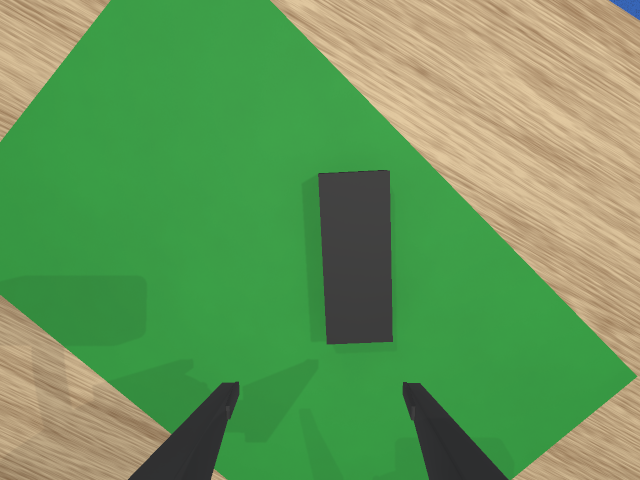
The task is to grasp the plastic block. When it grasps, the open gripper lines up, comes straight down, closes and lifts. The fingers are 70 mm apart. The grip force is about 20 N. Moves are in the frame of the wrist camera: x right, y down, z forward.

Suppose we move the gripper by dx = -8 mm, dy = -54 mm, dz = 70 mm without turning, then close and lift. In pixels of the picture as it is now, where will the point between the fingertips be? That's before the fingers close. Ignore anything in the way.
(307, 256)

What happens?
A finger hits the plastic block on the way in.
